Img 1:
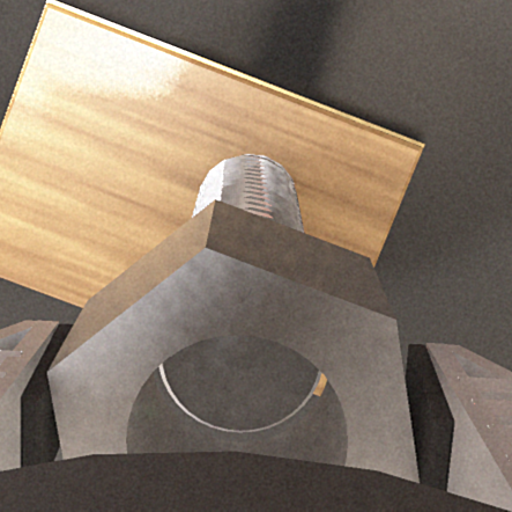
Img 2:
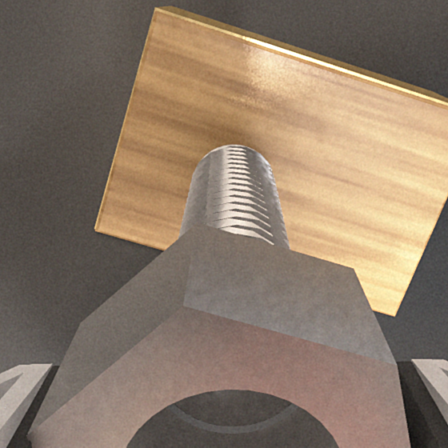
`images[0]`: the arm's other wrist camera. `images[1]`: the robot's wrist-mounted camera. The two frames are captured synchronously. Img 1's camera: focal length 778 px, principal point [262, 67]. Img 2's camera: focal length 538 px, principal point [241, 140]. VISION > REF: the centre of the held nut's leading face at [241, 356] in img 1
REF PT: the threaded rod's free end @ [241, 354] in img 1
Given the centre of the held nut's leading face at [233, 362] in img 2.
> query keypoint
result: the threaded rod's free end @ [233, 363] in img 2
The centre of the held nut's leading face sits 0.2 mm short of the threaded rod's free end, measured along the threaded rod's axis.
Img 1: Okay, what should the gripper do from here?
It's lined up and straight, so slide it straight on.
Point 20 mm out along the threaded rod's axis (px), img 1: [237, 437]
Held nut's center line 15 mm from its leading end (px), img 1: [238, 415]
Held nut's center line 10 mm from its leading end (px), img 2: [232, 414]
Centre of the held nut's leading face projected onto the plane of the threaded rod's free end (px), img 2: [233, 361]
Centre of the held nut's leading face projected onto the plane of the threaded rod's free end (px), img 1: [241, 356]

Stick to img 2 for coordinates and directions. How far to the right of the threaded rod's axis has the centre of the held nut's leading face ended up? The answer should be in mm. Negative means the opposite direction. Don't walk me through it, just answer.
0.0
